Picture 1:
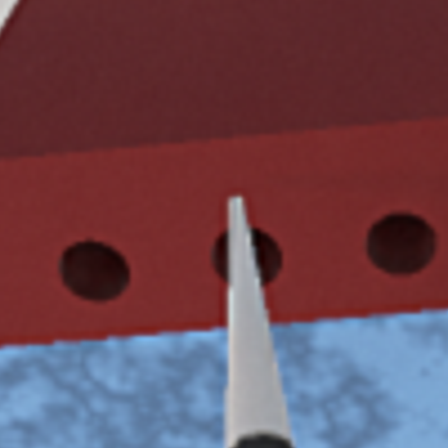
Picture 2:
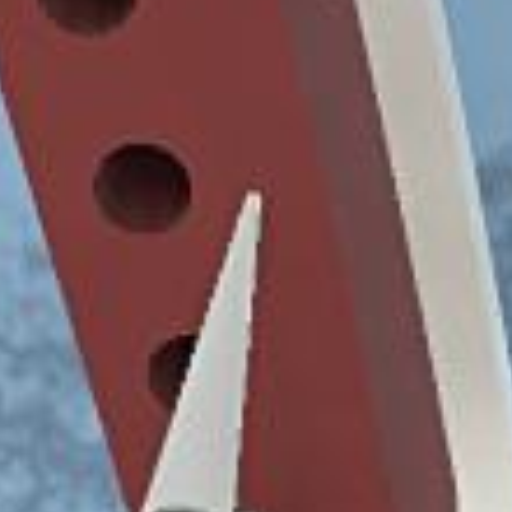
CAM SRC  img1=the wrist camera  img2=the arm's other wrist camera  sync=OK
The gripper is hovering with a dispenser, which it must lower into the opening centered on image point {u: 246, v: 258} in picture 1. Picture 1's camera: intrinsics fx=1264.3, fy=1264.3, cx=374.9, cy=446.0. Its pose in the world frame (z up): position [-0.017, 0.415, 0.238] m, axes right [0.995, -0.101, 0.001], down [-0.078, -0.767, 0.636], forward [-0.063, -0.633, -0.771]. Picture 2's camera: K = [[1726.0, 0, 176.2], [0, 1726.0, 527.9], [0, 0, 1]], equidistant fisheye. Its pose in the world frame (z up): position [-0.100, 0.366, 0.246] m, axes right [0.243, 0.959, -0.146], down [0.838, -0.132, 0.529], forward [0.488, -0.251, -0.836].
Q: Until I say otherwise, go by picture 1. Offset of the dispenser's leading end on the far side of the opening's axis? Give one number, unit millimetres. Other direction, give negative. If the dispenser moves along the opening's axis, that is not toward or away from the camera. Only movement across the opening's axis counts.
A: -11.9

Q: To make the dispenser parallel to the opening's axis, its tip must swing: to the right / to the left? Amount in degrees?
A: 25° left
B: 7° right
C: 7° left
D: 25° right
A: B

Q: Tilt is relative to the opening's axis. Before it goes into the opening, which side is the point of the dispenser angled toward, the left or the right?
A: It's angled toward the left.
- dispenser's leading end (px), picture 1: (237, 201)
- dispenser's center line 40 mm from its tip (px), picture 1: (253, 382)
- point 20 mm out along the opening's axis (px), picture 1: (234, 338)
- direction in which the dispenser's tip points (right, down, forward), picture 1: [-0.13, -0.64, 0.76]
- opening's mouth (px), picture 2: (142, 189)
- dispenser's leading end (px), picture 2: (253, 199)
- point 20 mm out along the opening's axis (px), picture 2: (107, 266)
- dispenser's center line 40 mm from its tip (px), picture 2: (203, 440)
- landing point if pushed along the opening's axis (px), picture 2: (259, 179)
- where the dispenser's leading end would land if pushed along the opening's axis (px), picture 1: (240, 181)
